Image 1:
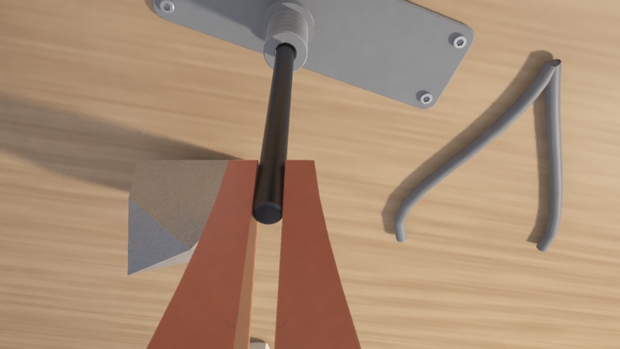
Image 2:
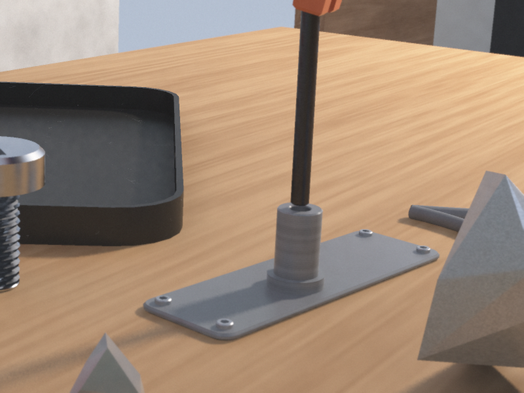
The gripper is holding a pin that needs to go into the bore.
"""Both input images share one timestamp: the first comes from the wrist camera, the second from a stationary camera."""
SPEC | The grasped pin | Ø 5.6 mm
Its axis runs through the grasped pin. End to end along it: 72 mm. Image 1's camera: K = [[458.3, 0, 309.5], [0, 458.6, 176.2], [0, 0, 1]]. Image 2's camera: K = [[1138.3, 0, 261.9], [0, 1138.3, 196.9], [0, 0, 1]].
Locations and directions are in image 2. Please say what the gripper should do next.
It's lined up and straight, so guide it straight in.
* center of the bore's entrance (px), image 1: (285, 53)
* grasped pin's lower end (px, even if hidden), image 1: (284, 54)
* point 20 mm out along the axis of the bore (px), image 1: (282, 82)
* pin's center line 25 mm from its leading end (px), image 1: (280, 92)
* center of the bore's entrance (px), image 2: (300, 208)
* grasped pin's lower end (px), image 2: (299, 203)
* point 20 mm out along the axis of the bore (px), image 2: (304, 142)
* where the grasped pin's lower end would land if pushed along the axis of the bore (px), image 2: (299, 208)
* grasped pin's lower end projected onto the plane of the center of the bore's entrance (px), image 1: (285, 52)
